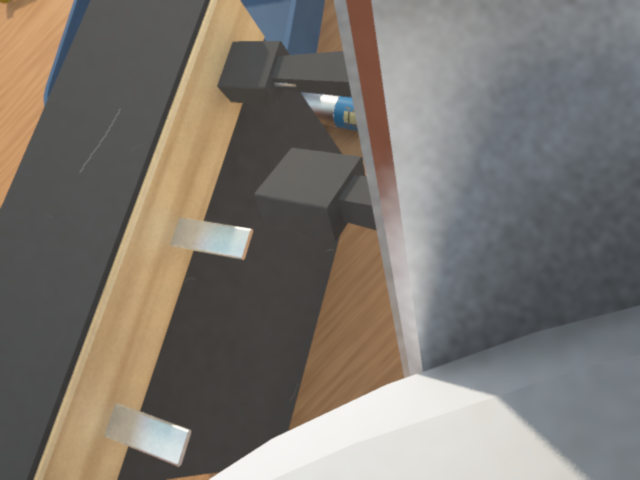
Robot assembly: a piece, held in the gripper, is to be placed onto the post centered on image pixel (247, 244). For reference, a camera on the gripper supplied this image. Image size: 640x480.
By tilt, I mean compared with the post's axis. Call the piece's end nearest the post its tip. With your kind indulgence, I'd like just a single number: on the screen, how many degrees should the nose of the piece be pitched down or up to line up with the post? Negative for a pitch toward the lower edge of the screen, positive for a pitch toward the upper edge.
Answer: -2.7°
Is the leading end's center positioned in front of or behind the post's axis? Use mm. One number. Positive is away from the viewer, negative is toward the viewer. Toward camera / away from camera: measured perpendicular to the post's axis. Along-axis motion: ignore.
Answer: -17.6
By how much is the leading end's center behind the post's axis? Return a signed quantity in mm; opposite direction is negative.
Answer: -17.6
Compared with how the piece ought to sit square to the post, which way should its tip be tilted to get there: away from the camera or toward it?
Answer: Toward it
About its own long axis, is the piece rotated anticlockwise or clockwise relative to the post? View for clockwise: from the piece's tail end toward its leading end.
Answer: clockwise
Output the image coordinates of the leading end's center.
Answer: [278, 186]
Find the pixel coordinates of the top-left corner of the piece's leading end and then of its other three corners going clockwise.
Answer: [291, 146], [301, 179], [264, 227], [252, 194]
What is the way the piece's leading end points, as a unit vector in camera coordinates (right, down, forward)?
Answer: [-0.87, -0.19, 0.46]
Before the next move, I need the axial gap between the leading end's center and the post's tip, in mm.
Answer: 15.4
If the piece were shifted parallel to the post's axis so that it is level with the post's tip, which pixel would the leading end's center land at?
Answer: [205, 177]
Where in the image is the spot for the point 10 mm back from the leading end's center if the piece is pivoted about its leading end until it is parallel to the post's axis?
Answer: [331, 192]
